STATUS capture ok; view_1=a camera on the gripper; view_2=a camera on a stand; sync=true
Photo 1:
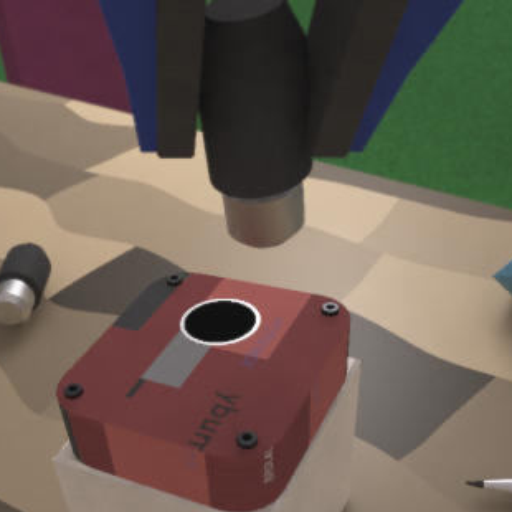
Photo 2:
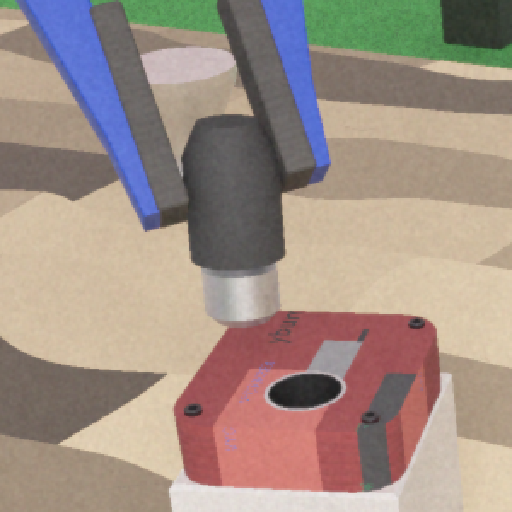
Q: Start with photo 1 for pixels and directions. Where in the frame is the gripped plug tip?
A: x=266, y=231
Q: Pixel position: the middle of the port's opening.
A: x=219, y=321
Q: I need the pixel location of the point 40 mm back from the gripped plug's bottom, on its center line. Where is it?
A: x=245, y=21
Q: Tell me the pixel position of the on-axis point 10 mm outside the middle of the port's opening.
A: x=216, y=282
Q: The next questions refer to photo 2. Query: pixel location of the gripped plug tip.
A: x=243, y=319
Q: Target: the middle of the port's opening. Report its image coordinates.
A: x=305, y=390
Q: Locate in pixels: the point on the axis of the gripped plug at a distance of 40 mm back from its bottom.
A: x=228, y=134
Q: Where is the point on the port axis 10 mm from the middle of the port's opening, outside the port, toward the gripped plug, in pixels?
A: x=299, y=351
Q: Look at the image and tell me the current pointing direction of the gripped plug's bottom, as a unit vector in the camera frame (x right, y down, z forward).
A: [-0.01, 0.93, 0.37]
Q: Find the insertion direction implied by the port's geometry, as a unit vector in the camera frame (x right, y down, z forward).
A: [0.01, 0.87, 0.49]
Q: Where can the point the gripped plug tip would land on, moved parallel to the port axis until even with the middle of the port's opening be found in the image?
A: x=256, y=401
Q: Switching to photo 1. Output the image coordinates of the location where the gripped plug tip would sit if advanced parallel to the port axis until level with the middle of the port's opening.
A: x=268, y=315
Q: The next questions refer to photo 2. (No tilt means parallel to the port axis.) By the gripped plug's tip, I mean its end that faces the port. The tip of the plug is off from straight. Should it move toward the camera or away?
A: away
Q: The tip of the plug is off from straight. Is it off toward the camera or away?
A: toward
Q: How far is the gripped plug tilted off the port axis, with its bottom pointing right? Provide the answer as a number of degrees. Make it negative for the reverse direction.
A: -3
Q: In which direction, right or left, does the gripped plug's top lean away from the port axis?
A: Right
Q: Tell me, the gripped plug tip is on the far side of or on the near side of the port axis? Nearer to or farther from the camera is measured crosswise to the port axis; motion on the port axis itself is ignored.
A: Near side
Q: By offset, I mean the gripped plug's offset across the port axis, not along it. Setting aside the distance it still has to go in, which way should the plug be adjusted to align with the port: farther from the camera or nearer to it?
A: Farther
